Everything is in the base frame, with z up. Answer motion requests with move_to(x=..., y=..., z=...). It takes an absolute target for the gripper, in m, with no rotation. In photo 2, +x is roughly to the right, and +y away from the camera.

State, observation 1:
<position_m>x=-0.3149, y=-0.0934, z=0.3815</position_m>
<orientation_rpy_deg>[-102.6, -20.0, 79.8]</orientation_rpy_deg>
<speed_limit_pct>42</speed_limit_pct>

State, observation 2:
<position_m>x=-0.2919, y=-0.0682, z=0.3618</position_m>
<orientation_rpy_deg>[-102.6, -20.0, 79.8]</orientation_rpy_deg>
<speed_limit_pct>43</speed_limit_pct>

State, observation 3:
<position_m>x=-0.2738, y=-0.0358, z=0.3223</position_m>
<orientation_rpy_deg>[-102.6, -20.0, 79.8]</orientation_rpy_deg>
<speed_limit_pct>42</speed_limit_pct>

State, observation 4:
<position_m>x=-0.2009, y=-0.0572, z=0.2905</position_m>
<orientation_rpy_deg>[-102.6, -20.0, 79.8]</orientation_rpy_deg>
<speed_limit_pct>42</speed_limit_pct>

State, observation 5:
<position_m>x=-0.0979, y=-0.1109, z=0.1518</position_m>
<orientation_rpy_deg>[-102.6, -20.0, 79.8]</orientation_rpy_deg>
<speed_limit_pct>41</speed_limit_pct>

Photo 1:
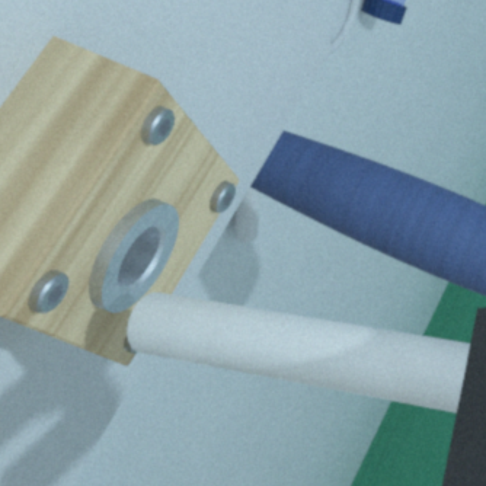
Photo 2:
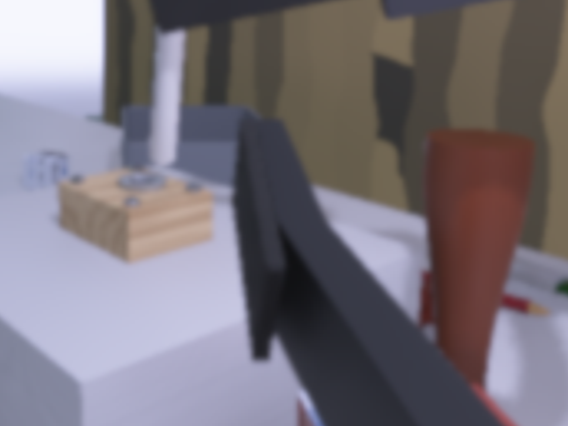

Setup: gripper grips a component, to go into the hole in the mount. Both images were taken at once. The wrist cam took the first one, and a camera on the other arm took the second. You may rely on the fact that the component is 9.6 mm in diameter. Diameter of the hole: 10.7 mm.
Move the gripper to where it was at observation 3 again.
move_to(x=-0.2738, y=-0.0358, z=0.3223)
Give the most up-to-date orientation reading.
[-102.6, -20.0, 79.8]
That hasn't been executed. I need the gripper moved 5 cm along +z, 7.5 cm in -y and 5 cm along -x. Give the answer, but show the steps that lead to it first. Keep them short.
Now at x=-0.0979, y=-0.1109, z=0.1518
Move by x=-0.0500, y=-0.0750, z=0.0500
x: -0.0979 - 0.0500 = -0.1479
y: -0.1109 - 0.0750 = -0.1859
z: 0.1518 + 0.0500 = 0.2018
Final answer: move_to(x=-0.1479, y=-0.1859, z=0.2018)
